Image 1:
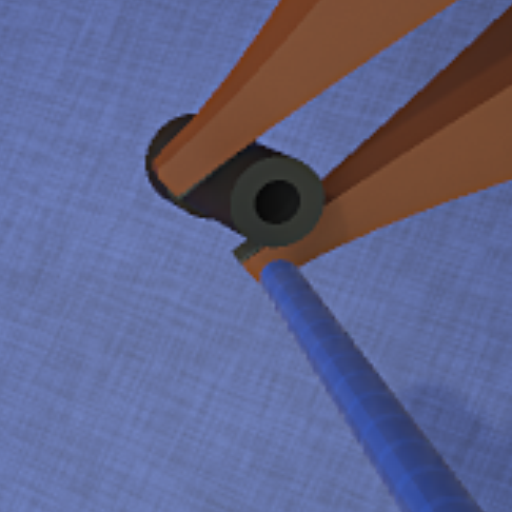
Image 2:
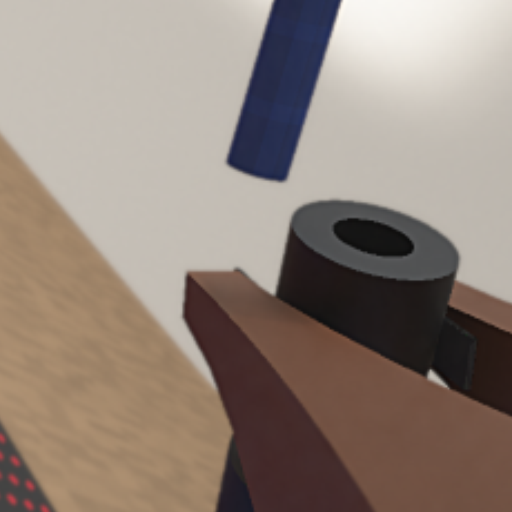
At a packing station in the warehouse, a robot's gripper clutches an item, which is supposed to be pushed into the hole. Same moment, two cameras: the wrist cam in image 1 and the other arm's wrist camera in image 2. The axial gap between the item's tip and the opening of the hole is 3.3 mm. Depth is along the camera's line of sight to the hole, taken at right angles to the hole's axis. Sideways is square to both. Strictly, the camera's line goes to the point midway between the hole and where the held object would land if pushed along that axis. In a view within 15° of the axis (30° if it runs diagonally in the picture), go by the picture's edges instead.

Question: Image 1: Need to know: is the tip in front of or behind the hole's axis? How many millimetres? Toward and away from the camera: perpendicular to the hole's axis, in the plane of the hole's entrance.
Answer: behind, 6.4 mm

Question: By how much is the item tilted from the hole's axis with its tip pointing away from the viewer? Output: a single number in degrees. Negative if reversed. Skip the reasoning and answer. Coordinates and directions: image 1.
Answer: 12.1

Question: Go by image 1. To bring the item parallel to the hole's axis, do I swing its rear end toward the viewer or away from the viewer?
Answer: away

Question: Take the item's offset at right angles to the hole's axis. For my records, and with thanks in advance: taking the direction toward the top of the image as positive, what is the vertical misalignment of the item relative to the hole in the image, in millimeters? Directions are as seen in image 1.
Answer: -10.9 mm

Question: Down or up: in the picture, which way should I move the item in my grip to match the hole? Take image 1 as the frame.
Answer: up
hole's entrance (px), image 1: (277, 202)
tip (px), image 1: (280, 278)
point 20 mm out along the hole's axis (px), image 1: (324, 226)
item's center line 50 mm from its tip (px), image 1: (331, 352)
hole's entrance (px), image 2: (372, 237)
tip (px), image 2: (256, 170)
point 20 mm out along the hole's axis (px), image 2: (414, 66)
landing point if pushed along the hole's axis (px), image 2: (250, 196)
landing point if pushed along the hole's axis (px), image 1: (273, 274)

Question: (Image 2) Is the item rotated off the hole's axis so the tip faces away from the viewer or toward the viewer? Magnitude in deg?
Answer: toward, 12.4°

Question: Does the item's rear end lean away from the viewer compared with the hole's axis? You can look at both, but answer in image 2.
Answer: yes
